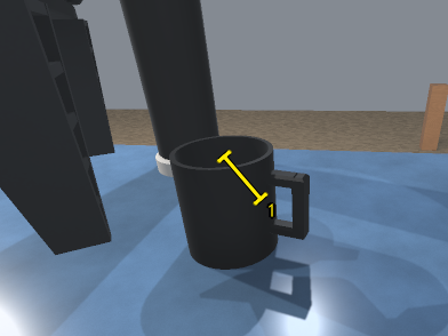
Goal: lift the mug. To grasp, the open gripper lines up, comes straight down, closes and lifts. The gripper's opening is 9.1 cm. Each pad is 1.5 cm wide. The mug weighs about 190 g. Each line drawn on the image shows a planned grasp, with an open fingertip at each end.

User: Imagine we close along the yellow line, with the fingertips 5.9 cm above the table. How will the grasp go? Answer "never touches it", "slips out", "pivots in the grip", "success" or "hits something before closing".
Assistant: success
